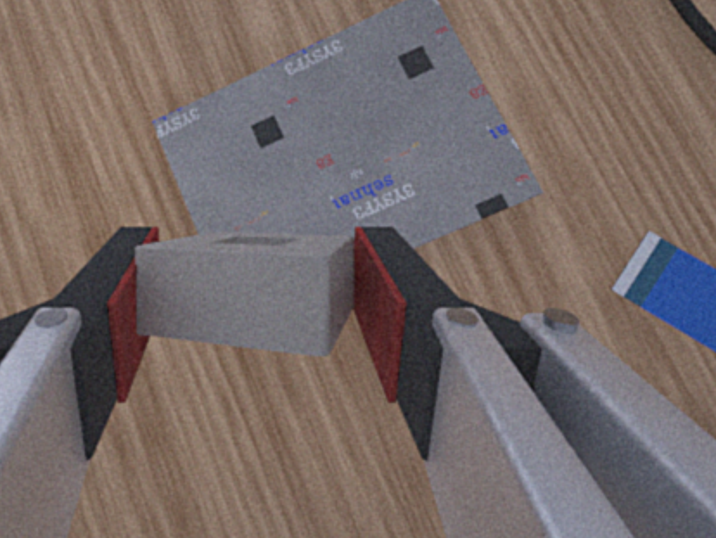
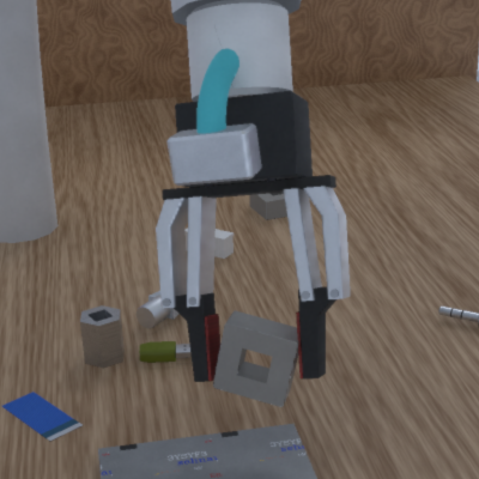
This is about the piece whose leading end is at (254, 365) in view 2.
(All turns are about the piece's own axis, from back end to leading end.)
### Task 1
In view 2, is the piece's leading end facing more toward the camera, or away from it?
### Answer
toward
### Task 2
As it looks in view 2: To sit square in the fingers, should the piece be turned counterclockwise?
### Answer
yes
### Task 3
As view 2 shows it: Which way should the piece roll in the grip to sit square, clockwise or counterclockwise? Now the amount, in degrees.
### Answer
counterclockwise, 19 degrees
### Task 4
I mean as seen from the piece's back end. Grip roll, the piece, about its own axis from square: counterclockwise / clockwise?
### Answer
counterclockwise
